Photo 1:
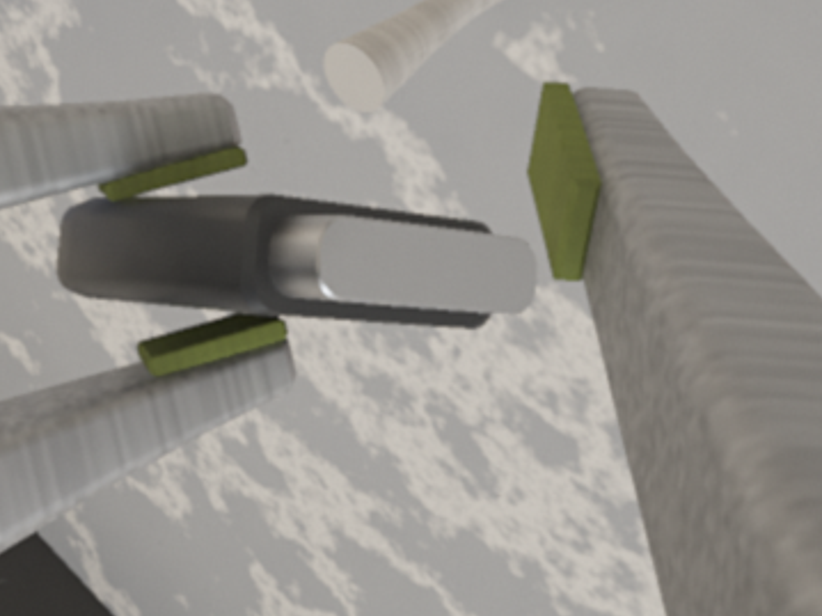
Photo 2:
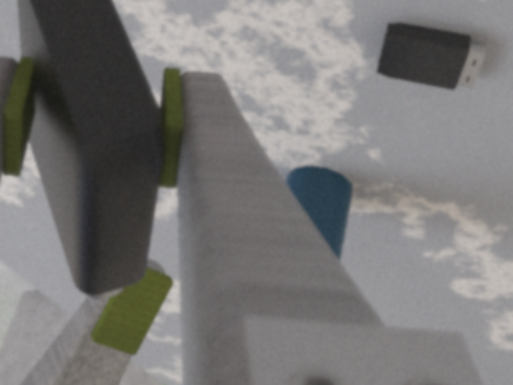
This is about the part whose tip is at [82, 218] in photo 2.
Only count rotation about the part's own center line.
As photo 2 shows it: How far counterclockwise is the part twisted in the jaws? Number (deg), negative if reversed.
21.9
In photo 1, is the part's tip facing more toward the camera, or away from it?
toward
